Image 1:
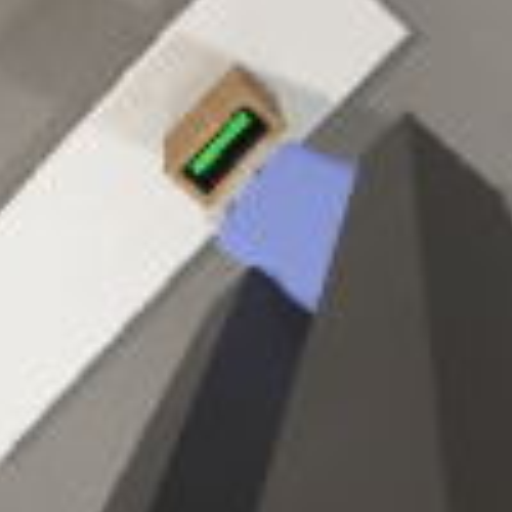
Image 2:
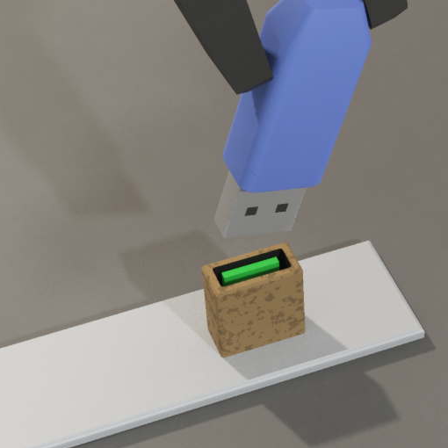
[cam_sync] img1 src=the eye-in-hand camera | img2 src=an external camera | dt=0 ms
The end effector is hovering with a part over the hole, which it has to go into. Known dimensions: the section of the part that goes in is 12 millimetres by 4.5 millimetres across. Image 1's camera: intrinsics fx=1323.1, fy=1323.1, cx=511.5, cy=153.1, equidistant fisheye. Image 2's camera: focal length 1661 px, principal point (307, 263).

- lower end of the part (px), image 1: (244, 192)
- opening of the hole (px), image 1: (225, 149)
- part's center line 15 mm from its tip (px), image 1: (287, 215)
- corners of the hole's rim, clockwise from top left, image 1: (245, 102), (272, 127), (206, 196), (178, 172)
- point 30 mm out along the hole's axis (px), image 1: (239, 231)
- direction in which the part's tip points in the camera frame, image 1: [-0.50, -0.14, 0.86]
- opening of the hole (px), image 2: (252, 267)
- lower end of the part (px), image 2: (252, 225)
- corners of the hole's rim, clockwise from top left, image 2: (211, 268), (281, 247), (292, 266), (221, 287)
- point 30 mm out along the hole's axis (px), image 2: (242, 127)
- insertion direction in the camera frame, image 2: [0.03, 0.71, 0.70]
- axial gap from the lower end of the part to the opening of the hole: 1.2 cm
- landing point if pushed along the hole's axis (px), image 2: (256, 277)
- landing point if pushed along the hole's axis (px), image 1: (238, 163)
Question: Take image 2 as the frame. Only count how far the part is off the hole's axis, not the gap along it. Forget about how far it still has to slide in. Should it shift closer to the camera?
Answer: No
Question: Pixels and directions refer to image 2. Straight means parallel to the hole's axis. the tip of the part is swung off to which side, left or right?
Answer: left
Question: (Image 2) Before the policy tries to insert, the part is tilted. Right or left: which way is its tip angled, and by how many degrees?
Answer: Left, 16.8 degrees
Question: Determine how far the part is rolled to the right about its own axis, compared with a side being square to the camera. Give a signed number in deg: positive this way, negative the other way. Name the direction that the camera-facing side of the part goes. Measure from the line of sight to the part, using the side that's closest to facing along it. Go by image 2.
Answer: 35.5
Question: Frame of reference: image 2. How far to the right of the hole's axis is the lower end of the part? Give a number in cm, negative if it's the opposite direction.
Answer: 0.1
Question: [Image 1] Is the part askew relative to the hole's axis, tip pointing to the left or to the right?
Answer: left
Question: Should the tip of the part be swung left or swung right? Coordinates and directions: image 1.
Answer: It should be swung right.
